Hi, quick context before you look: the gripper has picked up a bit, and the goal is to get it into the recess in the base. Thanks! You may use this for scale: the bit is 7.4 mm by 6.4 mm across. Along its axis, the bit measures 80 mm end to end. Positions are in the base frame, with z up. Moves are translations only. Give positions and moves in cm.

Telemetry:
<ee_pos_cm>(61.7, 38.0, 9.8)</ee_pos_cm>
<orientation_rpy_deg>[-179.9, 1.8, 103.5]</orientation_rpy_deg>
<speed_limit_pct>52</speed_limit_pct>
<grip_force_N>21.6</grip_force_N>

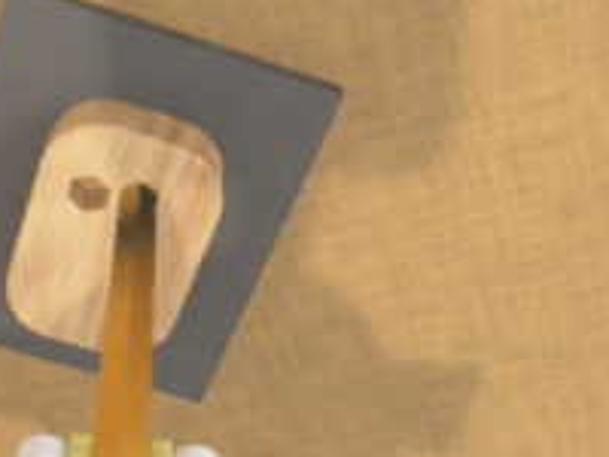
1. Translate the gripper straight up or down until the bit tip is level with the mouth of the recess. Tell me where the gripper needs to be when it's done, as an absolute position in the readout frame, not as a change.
(61.7, 38.0, 8.5)

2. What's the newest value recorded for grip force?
21.6 N
